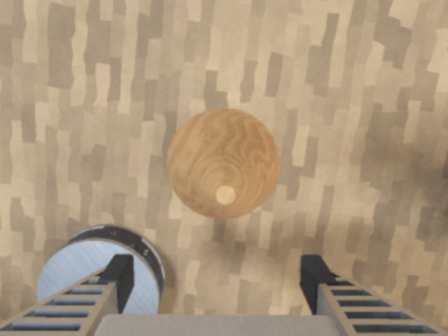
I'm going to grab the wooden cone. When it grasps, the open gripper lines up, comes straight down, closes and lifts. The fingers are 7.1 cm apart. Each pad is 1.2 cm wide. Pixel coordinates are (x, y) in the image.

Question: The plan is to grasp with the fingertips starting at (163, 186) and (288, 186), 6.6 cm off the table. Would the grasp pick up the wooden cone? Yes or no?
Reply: Yes
